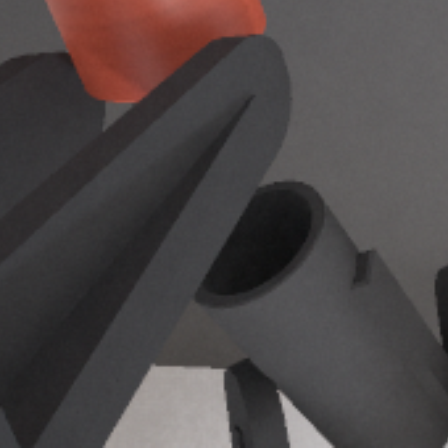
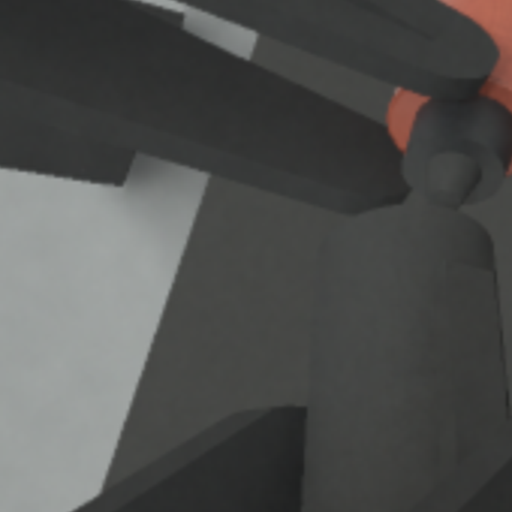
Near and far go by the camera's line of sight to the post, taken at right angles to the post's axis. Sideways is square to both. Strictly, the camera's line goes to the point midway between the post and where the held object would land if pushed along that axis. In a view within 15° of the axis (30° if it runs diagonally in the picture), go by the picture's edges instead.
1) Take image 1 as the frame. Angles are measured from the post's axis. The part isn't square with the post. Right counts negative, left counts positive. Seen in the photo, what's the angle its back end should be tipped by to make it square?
10°

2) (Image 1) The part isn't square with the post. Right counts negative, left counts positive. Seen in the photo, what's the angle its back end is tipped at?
-10°

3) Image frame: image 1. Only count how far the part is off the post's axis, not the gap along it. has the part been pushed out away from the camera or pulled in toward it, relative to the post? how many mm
pulled in toward the camera, 2.6 mm

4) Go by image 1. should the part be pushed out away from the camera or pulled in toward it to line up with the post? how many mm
pushed out away from the camera, 2.6 mm

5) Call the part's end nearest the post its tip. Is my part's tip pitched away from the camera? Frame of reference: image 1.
No.

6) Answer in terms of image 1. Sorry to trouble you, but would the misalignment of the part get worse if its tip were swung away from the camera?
No
